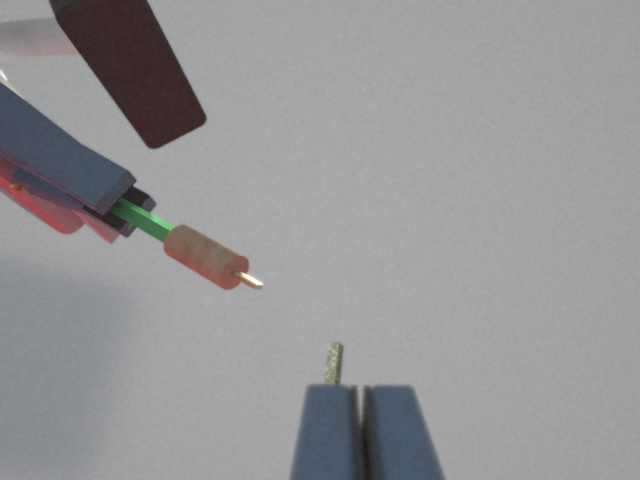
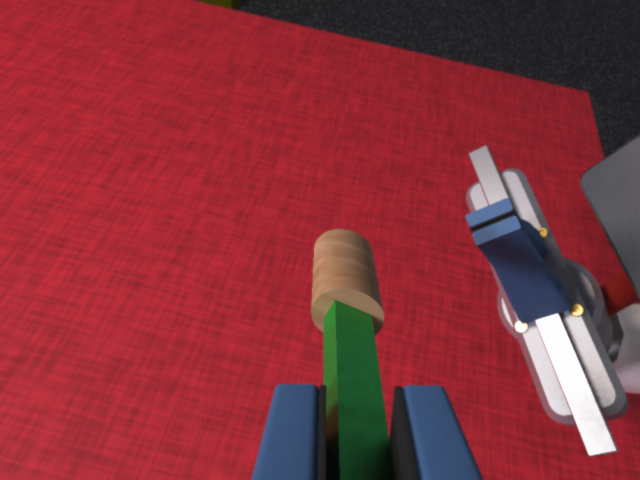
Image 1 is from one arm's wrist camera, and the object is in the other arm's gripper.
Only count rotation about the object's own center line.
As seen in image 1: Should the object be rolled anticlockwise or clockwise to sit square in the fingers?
Clockwise
